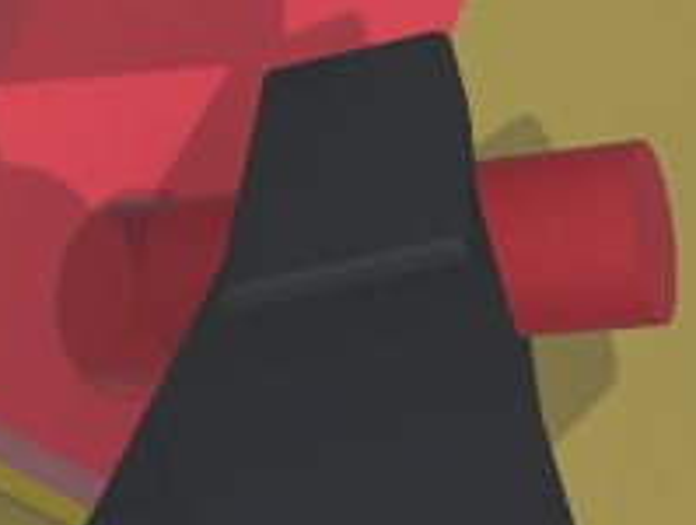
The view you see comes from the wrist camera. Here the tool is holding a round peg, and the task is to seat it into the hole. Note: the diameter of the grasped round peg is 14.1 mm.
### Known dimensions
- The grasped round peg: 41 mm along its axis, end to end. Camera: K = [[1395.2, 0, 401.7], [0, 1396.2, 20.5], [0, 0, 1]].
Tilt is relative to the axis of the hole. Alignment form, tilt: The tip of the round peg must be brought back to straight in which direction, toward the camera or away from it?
The tip must be brought back 17° away from the camera.
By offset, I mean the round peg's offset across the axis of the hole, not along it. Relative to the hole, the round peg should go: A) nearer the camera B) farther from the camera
A
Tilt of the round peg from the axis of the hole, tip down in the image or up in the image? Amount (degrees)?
Down, 9°
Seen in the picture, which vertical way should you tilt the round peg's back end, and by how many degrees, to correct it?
Down, 9°
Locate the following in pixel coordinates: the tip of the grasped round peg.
(188, 279)
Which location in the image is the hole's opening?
(142, 293)
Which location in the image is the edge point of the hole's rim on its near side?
(63, 287)
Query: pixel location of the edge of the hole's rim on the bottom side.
(130, 392)
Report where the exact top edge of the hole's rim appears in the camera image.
(153, 196)
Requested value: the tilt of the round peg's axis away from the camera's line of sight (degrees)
59°
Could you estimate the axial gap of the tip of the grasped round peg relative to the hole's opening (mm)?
3 mm
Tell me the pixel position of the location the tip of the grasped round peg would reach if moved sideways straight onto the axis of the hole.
(168, 295)
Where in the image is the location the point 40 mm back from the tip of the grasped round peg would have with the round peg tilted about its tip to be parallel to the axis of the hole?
(573, 309)
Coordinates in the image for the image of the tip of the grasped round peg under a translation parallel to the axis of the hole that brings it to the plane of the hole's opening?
(162, 277)
